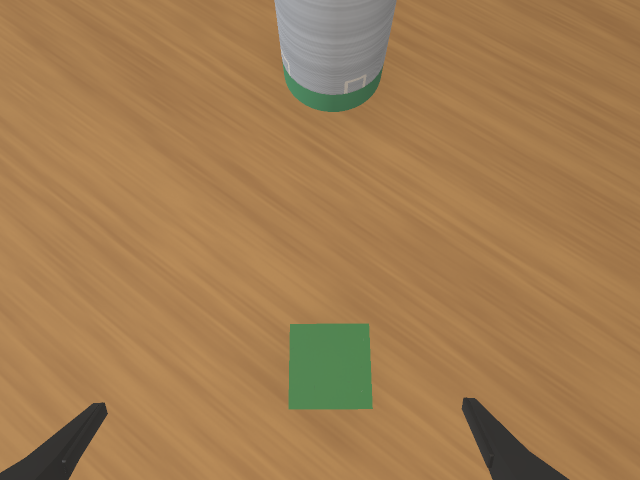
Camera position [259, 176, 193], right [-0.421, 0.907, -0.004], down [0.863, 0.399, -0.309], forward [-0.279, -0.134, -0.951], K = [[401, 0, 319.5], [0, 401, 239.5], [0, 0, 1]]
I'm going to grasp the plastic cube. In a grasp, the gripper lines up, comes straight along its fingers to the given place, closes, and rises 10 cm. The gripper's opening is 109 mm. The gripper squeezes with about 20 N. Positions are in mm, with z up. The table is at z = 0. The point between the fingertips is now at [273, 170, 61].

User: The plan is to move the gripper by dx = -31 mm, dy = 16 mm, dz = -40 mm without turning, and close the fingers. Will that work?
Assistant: Yes
